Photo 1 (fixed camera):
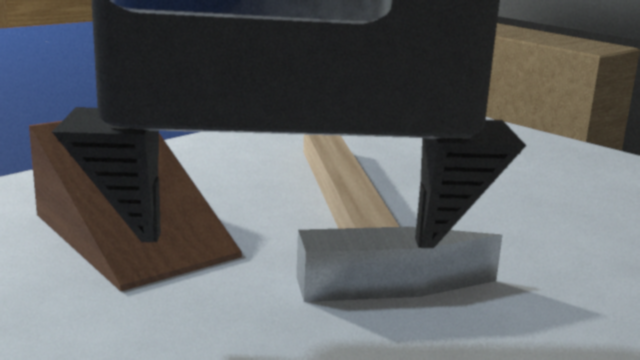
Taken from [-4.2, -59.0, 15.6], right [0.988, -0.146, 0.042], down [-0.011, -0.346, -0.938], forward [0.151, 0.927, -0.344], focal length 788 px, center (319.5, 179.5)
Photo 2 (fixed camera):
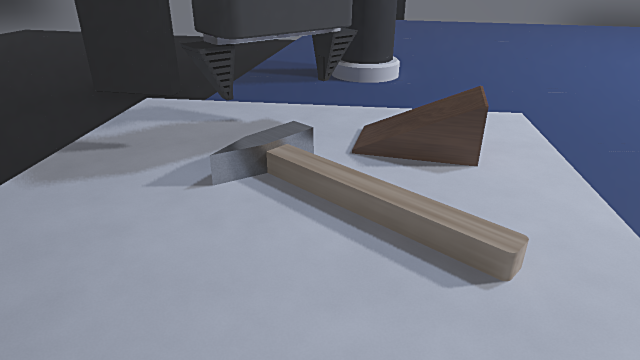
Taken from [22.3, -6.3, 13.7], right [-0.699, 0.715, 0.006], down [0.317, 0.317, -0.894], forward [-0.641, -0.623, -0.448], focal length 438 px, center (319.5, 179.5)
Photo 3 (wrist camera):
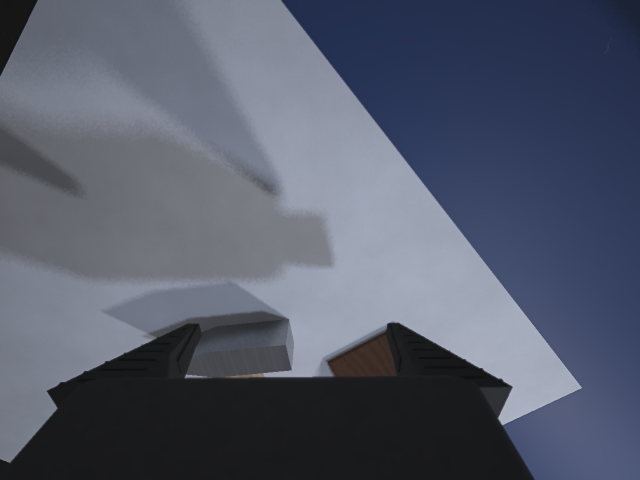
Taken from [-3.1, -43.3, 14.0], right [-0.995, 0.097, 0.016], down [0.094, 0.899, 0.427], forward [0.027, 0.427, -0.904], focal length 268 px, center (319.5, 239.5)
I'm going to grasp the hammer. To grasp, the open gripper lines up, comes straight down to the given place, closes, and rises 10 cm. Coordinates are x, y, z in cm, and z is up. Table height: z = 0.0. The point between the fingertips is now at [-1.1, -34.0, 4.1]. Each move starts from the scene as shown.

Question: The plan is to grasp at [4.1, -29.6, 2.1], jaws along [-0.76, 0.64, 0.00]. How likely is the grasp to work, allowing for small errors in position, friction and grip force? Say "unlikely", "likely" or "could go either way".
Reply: could go either way

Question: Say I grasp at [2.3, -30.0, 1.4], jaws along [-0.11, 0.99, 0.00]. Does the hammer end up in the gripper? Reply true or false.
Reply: true

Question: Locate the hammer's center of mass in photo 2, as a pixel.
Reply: [280, 154]

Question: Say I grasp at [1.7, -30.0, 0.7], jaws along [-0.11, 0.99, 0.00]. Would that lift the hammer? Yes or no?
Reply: Yes

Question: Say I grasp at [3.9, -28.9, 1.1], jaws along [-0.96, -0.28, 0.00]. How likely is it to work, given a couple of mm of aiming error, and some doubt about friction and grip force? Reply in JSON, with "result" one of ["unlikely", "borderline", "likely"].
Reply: {"result": "likely"}

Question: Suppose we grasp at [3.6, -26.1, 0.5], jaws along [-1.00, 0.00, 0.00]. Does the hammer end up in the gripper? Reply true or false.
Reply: true
